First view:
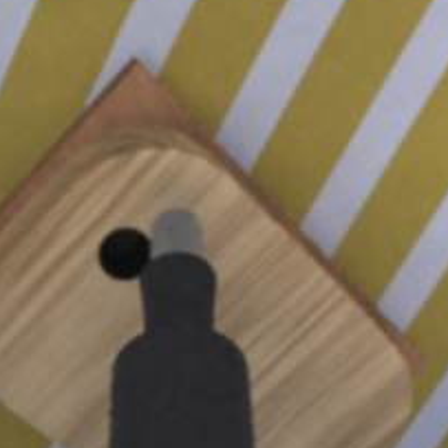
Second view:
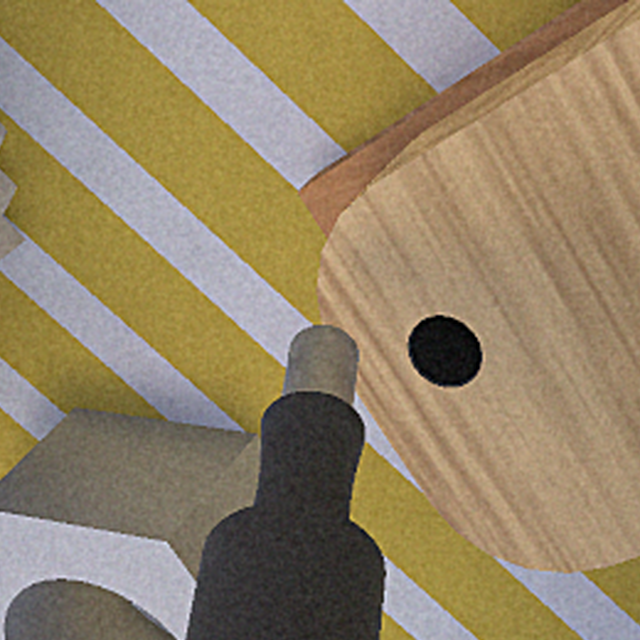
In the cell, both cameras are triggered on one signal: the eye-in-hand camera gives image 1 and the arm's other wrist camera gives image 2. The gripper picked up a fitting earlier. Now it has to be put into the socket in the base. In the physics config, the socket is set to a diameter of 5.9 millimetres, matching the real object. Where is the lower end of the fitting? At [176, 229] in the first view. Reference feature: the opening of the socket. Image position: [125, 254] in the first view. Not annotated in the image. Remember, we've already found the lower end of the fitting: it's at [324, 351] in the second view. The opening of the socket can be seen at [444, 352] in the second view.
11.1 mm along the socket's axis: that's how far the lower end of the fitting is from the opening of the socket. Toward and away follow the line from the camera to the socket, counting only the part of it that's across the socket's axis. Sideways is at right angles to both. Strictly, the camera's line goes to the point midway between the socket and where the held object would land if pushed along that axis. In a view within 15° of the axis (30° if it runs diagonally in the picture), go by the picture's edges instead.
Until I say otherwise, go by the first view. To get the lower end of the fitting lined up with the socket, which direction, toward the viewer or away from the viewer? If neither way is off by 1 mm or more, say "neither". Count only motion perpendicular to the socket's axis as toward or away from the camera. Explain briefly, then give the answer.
The first view: tip at [176, 229], socket at [125, 254]
The second view: tip at [324, 351], socket at [444, 352]
Let g be the gap along the axis, d the offset away from the first view's camera, and s the offset to the right in the first view
s ≈ 6.0 mm
In the first view it looks -0.5 mm out along the axis: 0.35 g + 0.93 d - 0.07 s = -0.5
In the second view it looks 5.0 mm out along the axis: 0.56 g - 0.58 d - 0.6 s = 5.0
Solving: g = 11.0 mm, d = -4.2 mm
Answer: away
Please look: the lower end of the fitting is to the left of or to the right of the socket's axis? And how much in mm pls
6.0 mm right
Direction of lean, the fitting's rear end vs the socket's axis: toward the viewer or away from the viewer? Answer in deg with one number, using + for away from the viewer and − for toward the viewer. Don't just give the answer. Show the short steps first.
Tip at [176, 229]
20 mm back along its center line: [179, 367]
If it were straight, that would be at [217, 303]
The difference has a component of 49.1 px away from the viewer
At about 10.5 px/mm, that's 49.1 / 10.5 = 4.7 mm
Its rear end leans asin(4.7 / 20) = 14° that way, so its tip points toward the viewer
Answer: +14
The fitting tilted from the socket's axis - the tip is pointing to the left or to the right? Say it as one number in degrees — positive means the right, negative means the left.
+15
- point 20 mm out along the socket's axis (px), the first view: [152, 323]
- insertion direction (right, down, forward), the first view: [-0.18, -0.52, 0.84]
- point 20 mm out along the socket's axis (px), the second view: [349, 484]
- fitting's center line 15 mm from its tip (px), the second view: [303, 498]
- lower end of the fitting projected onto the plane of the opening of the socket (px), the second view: [379, 285]
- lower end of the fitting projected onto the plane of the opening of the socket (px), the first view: [159, 197]
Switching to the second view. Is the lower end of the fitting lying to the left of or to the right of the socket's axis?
left
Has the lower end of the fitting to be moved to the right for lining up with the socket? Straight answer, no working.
yes
